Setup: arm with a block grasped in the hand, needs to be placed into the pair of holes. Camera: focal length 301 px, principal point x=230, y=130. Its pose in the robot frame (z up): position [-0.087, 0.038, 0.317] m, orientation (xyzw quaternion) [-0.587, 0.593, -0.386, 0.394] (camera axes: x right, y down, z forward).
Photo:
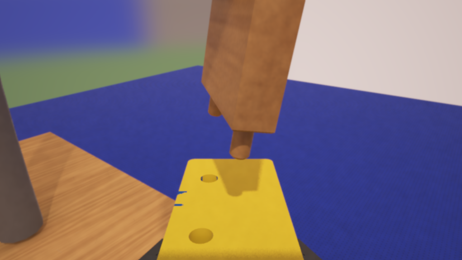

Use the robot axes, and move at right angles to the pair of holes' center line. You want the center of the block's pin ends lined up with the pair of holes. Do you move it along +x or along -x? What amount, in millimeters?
3.2 mm -x
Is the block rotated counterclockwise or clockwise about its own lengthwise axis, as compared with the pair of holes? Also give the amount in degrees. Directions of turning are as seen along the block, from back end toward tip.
14 degrees counterclockwise
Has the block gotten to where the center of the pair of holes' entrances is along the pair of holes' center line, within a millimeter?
No
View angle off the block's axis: 69 degrees
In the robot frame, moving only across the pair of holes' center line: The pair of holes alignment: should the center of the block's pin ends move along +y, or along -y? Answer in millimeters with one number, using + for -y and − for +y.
-5.0
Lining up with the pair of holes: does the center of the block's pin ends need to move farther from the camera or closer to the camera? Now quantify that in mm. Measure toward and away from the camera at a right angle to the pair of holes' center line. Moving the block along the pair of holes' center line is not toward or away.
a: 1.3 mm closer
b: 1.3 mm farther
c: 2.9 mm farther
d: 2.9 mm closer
d
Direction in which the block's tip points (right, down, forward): [-0.16, 0.92, 0.35]
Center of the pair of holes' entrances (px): x=205, y=202
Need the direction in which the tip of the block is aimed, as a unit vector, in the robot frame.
[-0.04, 0.18, -0.98]
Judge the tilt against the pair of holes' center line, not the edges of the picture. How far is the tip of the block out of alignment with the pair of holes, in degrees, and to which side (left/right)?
9 degrees, left
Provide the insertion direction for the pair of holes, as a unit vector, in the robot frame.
[-0.08, 0.01, -1.00]
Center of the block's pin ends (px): x=225, y=132
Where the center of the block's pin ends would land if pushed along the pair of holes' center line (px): x=225, y=195
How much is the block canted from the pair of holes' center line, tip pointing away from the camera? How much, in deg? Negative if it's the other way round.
3
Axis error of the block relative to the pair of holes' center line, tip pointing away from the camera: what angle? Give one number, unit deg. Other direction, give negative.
3
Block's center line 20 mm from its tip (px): x=238, y=50
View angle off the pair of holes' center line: 58 degrees
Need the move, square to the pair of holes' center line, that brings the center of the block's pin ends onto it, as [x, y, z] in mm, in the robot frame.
[-3.2, 5.0, 0.3]
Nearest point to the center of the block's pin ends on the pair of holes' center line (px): x=203, y=136
